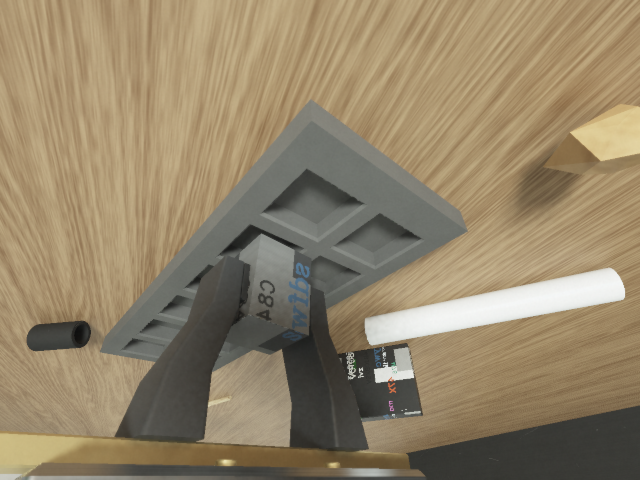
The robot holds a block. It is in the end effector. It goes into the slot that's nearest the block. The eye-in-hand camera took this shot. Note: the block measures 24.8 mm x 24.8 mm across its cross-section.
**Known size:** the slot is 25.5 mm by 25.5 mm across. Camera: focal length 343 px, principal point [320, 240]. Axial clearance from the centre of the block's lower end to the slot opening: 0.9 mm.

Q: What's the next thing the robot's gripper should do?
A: Swing the block's rear end 3.0° to the right, pivoting on its leading end. Move the block 3.8 mm to the left and 2.9 mm nearer to the camera. Then guide it straight in.
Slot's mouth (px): [261, 253]
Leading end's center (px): [270, 259]
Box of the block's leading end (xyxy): [229, 233, 311, 282]
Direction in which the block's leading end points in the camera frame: [0.01, -0.78, 0.63]
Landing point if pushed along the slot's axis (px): [270, 258]
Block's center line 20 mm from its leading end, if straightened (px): [267, 302]
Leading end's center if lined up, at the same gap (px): [261, 255]
